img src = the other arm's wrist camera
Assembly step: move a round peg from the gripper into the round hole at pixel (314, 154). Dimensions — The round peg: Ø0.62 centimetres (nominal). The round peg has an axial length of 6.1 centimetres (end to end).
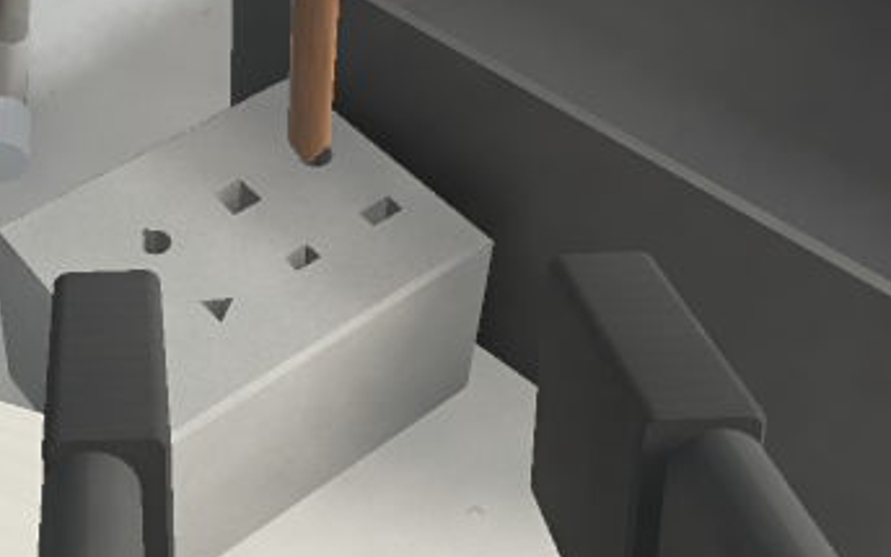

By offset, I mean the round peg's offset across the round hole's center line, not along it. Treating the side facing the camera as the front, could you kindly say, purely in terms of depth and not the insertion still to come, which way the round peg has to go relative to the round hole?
Toward the back
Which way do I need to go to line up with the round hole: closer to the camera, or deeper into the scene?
Deeper into the scene.
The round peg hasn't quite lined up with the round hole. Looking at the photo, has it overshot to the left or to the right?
It has overshot to the left.
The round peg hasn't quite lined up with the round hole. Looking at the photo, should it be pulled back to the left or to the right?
It should be pulled back to the right.
